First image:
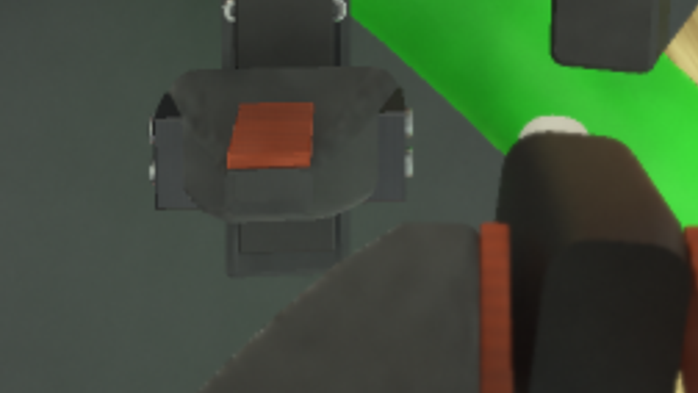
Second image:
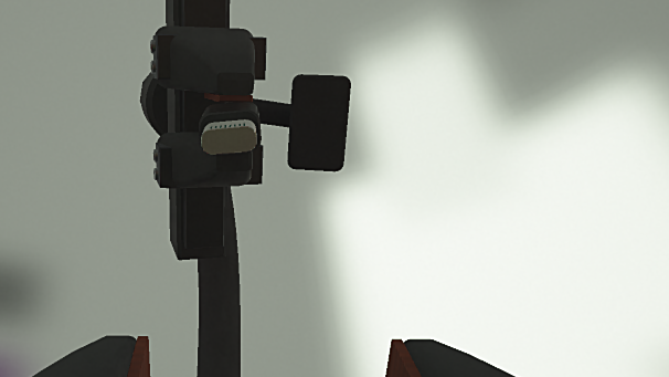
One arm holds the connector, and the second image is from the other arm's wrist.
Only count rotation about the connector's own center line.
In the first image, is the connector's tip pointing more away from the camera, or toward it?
Away
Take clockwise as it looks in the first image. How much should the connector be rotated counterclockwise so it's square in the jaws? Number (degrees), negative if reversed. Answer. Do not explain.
6
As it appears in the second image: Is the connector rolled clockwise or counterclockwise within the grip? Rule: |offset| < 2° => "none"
Counterclockwise
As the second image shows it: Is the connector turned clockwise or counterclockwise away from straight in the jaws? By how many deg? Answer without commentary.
6° counterclockwise
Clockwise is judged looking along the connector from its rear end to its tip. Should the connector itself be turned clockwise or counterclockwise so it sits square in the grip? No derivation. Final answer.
Counterclockwise
